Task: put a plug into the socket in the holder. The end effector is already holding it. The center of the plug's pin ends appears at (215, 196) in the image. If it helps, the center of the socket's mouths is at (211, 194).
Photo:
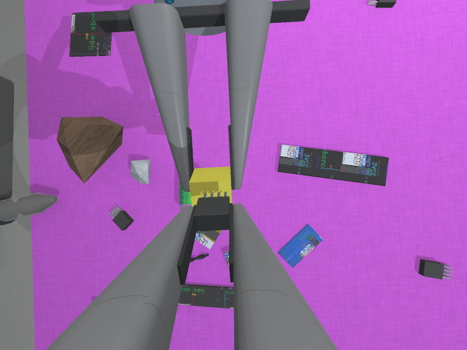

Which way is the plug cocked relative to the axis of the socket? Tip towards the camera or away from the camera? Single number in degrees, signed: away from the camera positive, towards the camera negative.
2
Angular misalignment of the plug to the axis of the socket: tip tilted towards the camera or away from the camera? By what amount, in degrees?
Away, 2°
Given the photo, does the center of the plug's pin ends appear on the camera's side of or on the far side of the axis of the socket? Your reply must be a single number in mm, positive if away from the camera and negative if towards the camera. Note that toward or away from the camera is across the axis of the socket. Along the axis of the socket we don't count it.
-5.4
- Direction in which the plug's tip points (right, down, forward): [-0.01, -0.34, 0.94]
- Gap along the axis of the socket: 11.6 mm
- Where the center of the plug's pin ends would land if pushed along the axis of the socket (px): (216, 187)
